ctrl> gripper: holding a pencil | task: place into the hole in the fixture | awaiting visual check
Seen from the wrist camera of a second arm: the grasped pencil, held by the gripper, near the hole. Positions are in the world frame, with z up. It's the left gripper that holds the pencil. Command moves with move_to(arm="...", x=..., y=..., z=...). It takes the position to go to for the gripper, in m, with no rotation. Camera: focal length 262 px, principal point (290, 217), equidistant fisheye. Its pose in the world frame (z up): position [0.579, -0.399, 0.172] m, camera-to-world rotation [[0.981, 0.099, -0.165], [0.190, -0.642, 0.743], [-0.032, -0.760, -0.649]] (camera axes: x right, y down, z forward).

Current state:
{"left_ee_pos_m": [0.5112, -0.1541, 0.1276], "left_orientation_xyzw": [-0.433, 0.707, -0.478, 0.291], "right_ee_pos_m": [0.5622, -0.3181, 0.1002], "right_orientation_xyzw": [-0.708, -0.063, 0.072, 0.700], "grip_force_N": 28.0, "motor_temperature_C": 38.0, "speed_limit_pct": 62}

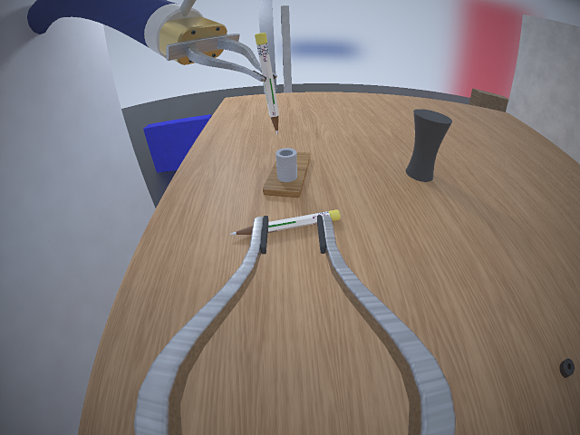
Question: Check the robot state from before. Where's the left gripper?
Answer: [0.5112, -0.1541, 0.1276]
